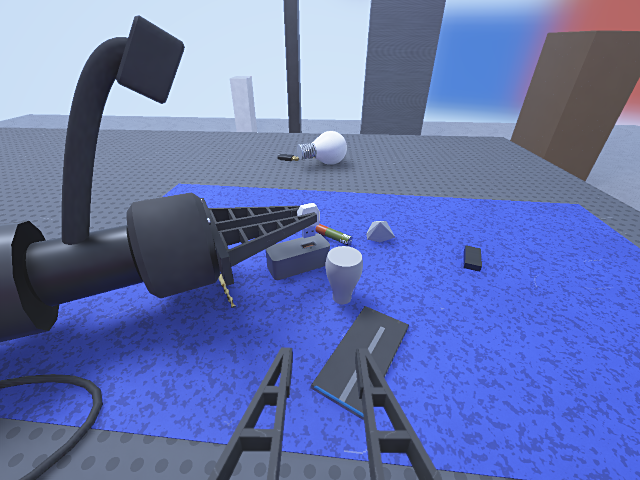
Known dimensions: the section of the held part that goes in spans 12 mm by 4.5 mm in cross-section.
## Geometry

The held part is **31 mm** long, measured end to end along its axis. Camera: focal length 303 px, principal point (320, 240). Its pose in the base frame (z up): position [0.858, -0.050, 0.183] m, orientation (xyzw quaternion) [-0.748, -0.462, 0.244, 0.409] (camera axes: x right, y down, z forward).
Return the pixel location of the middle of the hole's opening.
(308, 245)
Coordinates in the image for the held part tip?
(308, 235)
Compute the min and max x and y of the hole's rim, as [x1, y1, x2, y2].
[301, 242, 315, 248]
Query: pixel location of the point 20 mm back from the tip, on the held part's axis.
(308, 217)
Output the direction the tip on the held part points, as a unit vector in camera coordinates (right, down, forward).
[-0.01, 0.84, 0.55]
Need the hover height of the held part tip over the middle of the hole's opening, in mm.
9.4
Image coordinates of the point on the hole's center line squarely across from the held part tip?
(308, 236)
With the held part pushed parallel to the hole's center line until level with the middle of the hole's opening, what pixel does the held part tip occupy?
(308, 244)
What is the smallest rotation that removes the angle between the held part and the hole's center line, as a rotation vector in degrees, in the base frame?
[0, 0, 0]
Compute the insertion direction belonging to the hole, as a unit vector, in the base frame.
[0.00, 0.00, -1.00]
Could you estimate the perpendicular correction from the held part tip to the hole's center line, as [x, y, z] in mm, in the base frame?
[1.3, -1.0, 0.0]
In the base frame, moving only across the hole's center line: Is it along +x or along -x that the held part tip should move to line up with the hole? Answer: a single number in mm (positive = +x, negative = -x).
1.3
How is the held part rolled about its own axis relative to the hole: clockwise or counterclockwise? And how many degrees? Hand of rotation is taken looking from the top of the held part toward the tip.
Can't tell exactly from this view: probably between 8 degrees clockwise and 25 degrees counterclockwise. I'd look again from closer, or from another side.
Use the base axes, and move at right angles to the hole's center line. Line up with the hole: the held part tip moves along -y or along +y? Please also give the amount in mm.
1.0 mm -y
